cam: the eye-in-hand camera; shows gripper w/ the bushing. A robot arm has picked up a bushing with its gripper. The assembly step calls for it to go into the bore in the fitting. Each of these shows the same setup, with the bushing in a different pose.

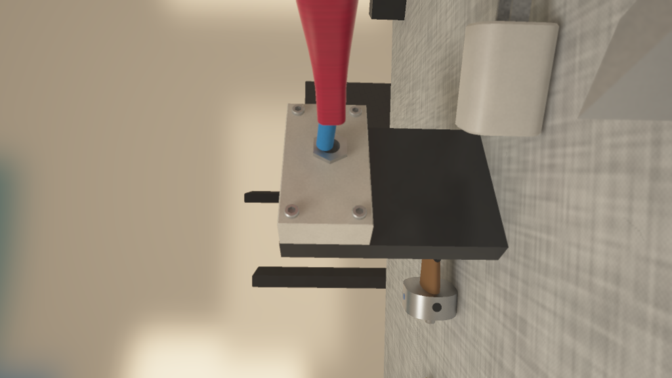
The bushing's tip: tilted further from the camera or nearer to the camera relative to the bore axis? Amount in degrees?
0.2° nearer

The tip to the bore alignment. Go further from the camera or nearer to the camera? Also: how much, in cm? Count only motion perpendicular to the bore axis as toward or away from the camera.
0.0 cm

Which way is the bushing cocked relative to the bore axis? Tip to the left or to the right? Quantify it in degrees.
4.2° left

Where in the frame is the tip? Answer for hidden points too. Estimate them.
[324, 144]

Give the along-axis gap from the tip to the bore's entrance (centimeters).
0.1

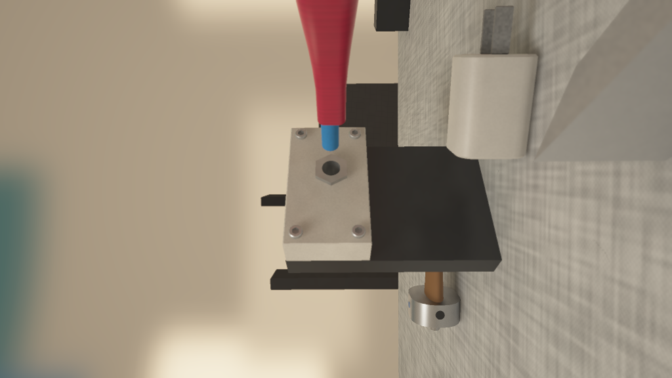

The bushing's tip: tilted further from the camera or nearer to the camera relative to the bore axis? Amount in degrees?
0.0°

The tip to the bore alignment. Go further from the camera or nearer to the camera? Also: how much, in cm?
0.0 cm

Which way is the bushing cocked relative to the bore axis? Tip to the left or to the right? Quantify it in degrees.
0.0°

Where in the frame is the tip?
[330, 144]

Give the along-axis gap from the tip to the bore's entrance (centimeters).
1.7

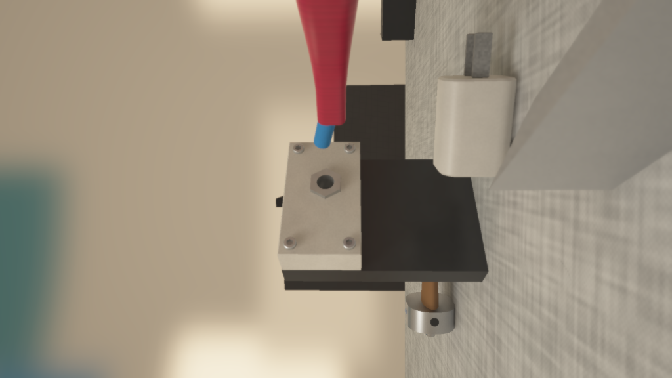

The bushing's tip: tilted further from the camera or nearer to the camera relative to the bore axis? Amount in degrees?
3.9° further

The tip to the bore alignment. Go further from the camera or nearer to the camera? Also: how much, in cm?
0.0 cm

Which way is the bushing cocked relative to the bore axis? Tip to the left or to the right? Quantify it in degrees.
11.6° left

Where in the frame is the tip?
[322, 141]

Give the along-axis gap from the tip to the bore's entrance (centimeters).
3.0

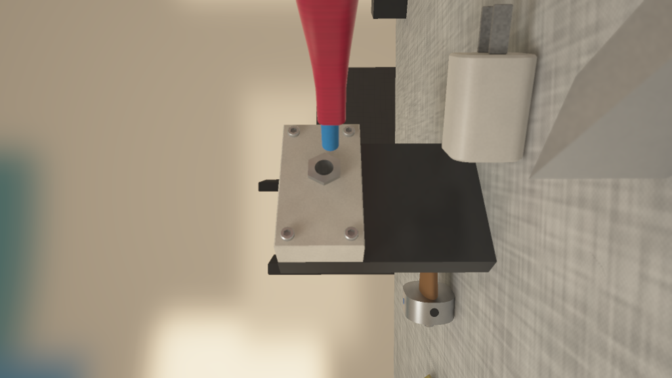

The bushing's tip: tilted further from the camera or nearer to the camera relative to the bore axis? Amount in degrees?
2.2° nearer

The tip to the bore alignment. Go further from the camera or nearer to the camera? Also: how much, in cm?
0.3 cm nearer

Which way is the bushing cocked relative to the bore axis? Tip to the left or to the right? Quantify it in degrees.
0.2° right

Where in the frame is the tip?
[330, 144]

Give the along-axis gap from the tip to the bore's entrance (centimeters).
1.3

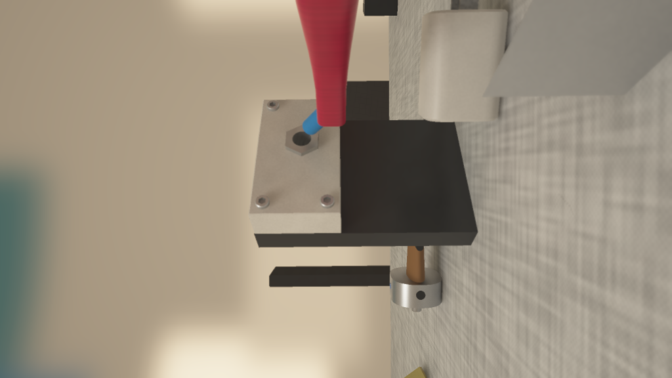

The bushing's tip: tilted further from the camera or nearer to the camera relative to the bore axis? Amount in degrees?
23.9° further

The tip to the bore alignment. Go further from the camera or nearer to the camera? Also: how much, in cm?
0.1 cm further

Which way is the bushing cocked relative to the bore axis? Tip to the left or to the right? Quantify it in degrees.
22.9° left

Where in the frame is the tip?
[310, 126]

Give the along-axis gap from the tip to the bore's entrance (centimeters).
0.8

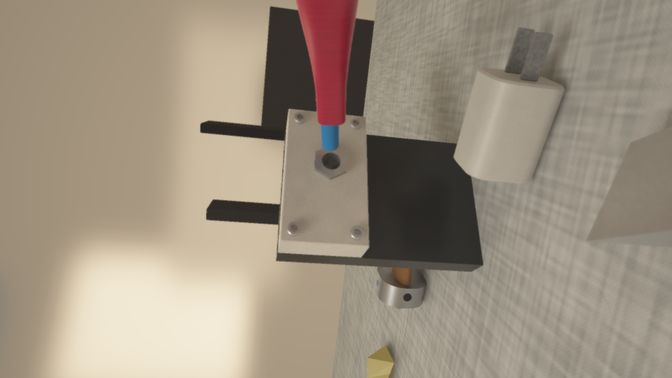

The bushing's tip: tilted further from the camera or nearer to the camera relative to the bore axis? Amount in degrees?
6.3° nearer

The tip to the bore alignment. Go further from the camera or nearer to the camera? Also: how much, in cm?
0.3 cm nearer

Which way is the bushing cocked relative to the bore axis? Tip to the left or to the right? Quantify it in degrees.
12.0° right

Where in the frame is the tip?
[330, 144]

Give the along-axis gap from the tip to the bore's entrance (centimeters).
0.9

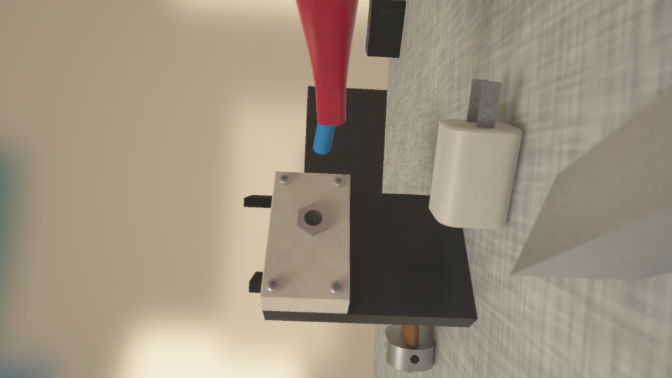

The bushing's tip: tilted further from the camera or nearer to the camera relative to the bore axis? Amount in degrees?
6.7° nearer

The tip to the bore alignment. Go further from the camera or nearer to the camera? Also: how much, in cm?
1.7 cm nearer

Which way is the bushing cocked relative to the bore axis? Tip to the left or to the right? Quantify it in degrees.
7.1° left

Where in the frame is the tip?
[321, 148]

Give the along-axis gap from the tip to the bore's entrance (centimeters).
3.0
